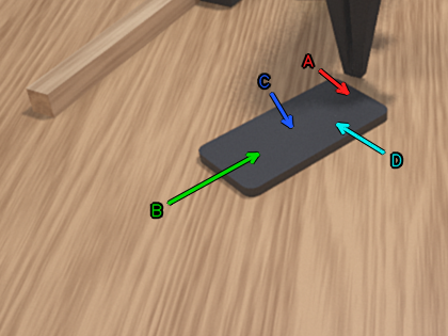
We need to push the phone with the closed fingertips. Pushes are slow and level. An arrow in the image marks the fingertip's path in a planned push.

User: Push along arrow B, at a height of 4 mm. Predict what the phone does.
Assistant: It slides along with almost no turn.
